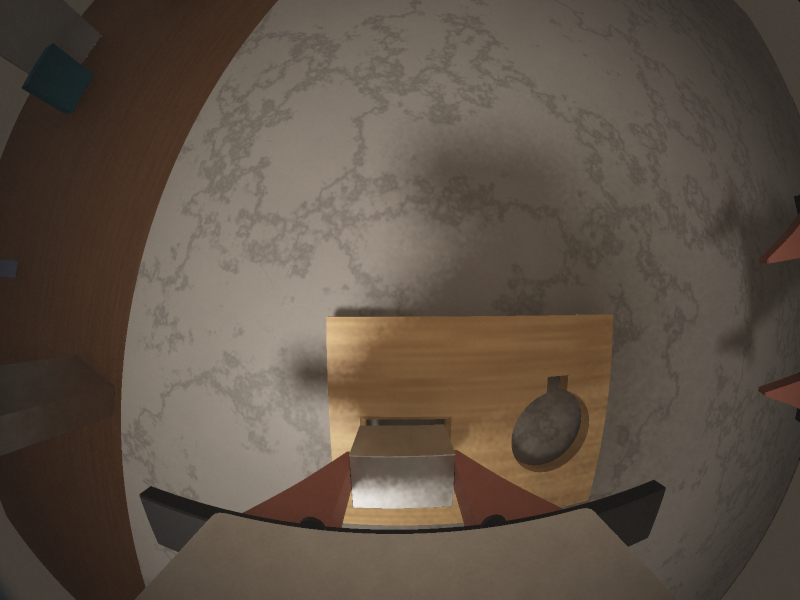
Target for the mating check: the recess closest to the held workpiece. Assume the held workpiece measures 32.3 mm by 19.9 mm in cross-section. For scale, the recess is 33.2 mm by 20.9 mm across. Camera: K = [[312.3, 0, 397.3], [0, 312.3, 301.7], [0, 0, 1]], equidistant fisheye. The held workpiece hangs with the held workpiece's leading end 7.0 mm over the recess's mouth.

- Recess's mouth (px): [405, 444]
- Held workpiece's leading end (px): [402, 448]
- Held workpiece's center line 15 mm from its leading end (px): [402, 465]
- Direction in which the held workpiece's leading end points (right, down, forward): [0.01, 0.04, 1.00]
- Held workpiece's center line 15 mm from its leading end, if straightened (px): [402, 466]
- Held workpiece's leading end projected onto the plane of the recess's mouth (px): [402, 441]
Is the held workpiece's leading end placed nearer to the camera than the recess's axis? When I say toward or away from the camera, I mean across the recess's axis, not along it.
Yes
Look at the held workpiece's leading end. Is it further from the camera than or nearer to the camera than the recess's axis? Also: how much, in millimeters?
Nearer, 1 mm
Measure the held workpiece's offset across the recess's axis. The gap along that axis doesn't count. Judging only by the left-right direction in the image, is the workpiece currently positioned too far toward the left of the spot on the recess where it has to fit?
Yes
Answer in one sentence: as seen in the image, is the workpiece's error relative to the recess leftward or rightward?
Its error is leftward.
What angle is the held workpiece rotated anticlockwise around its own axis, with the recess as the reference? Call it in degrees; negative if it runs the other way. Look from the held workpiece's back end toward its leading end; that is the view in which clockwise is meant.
1
